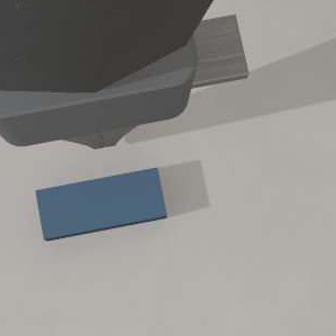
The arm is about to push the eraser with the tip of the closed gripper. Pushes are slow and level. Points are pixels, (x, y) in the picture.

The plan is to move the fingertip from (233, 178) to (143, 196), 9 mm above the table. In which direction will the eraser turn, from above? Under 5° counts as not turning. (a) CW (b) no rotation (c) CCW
b
